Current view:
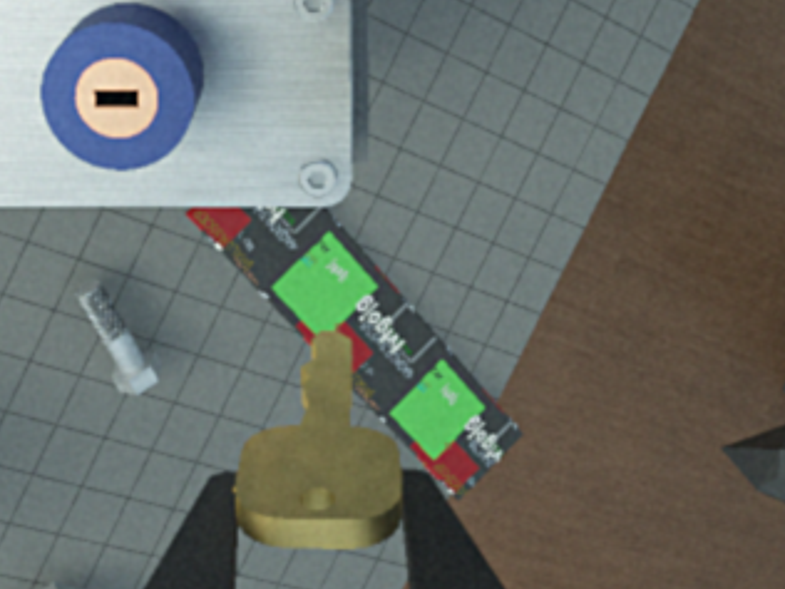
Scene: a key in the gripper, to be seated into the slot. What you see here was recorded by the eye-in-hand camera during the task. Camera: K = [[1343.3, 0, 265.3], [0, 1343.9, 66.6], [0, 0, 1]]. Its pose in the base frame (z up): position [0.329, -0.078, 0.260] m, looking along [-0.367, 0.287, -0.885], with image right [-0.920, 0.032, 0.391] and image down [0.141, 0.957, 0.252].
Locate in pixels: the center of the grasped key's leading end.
(328, 338)
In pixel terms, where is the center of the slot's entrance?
(116, 98)
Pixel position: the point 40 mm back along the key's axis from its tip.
(317, 511)
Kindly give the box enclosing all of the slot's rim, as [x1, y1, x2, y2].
[93, 88, 139, 108]
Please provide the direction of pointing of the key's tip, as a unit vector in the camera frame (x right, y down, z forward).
[0.07, -0.29, 0.95]
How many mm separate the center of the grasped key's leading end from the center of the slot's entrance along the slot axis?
27.7 mm
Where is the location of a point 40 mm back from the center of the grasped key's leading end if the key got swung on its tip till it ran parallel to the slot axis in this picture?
(317, 511)
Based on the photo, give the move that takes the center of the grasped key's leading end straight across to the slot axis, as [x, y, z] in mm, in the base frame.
[29.5, -26.5, -15.2]
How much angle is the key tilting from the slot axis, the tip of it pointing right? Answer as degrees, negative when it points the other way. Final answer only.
0
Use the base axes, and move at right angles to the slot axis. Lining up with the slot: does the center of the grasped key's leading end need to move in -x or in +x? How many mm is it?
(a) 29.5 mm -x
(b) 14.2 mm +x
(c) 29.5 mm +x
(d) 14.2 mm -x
c
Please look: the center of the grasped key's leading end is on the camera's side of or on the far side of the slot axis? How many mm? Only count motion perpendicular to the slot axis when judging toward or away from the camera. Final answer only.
far side, 15.8 mm
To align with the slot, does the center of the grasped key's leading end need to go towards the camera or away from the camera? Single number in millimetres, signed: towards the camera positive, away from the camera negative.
15.8
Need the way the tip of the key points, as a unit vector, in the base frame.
[-0.46, 0.00, -0.89]
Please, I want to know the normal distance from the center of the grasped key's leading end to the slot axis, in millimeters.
42.5 mm
